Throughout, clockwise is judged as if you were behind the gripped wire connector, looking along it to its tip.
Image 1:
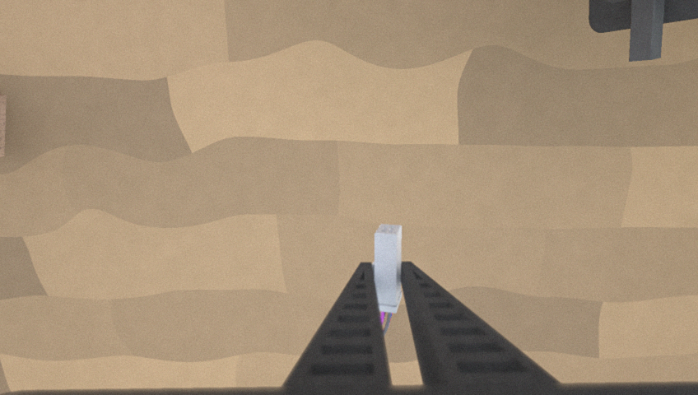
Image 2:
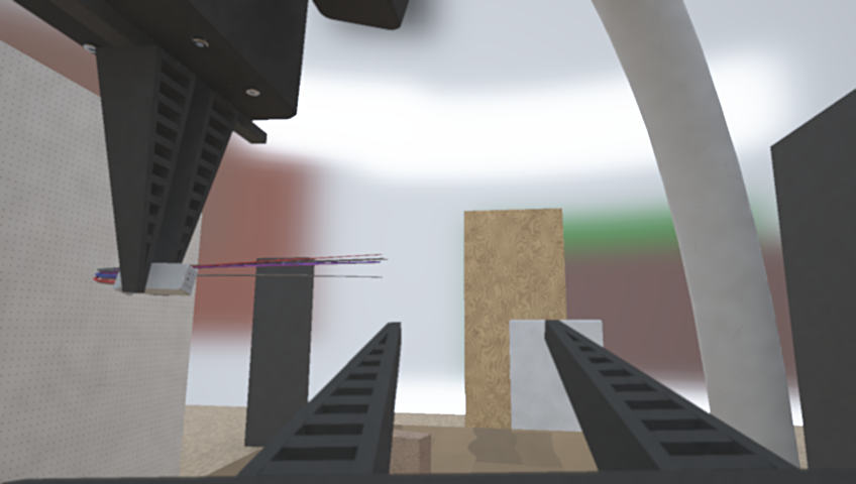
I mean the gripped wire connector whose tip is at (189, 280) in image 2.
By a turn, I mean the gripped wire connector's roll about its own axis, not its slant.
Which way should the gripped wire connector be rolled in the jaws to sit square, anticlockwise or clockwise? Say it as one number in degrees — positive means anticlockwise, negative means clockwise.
-16
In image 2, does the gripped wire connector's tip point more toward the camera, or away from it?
Toward
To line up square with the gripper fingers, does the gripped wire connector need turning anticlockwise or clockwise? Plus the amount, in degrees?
16° clockwise
